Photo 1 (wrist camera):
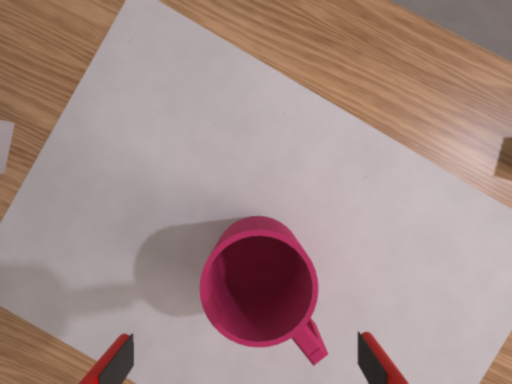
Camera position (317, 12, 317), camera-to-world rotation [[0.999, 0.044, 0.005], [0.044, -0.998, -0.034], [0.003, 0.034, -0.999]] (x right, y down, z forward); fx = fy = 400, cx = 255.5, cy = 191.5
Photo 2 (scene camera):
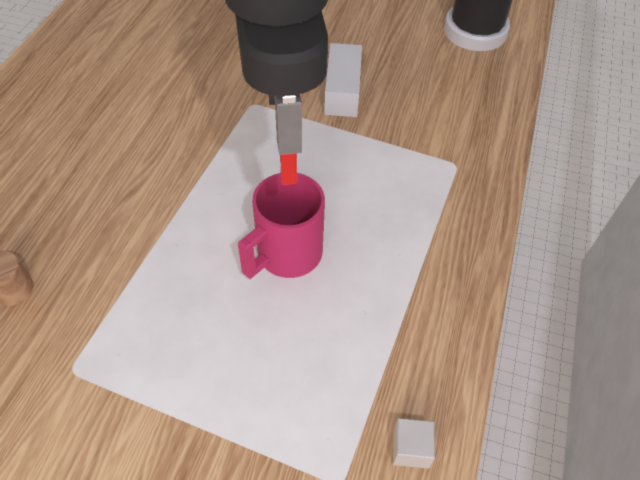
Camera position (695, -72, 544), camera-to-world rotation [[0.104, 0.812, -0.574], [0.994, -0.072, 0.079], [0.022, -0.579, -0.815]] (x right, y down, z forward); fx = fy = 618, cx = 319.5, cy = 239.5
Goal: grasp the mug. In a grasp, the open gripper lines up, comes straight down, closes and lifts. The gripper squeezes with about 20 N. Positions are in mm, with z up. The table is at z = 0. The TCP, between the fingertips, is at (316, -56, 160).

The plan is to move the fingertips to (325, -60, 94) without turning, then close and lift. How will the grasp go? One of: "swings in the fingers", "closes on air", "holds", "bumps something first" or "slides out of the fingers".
closes on air

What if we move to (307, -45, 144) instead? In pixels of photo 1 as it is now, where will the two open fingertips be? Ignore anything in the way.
(124, 308) and (328, 306)

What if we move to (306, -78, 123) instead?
(133, 361) and (314, 359)
